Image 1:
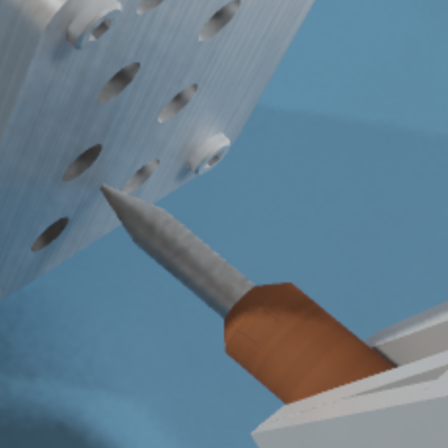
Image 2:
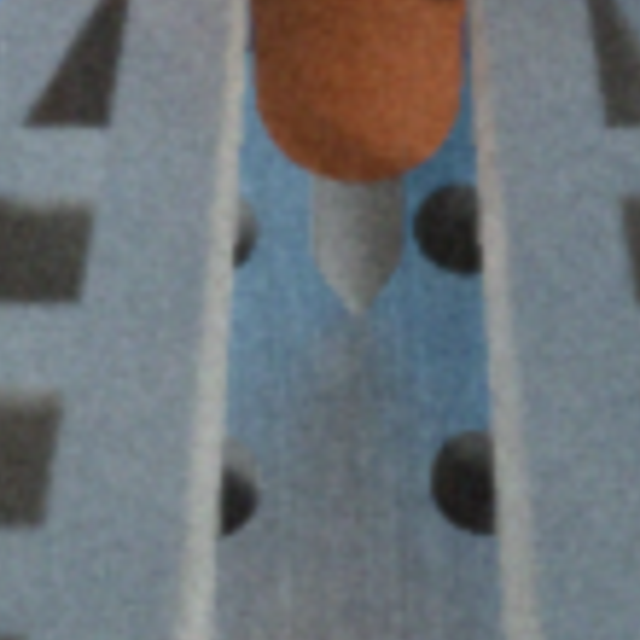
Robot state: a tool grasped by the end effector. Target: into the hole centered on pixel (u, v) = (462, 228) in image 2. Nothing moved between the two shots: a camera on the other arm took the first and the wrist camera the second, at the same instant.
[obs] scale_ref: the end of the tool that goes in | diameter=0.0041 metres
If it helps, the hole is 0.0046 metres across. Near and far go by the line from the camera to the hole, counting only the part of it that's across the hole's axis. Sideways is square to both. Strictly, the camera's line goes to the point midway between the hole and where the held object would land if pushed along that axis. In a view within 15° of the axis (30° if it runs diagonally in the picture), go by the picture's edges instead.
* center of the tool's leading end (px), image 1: (102, 186)
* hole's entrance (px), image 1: (50, 234)
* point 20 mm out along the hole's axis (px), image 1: (190, 384)
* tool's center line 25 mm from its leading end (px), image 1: (304, 356)
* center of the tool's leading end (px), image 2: (357, 310)
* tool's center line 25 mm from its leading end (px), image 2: (357, 13)
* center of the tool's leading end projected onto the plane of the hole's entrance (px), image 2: (357, 312)
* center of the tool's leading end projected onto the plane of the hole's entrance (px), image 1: (100, 185)
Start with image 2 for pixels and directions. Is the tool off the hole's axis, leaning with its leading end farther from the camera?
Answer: yes
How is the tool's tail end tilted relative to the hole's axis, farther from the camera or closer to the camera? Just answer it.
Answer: closer
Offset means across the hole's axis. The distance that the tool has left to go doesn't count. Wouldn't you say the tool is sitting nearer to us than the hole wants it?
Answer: Yes
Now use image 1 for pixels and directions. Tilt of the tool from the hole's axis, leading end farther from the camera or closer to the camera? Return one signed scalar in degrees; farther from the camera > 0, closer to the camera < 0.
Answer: 0.9
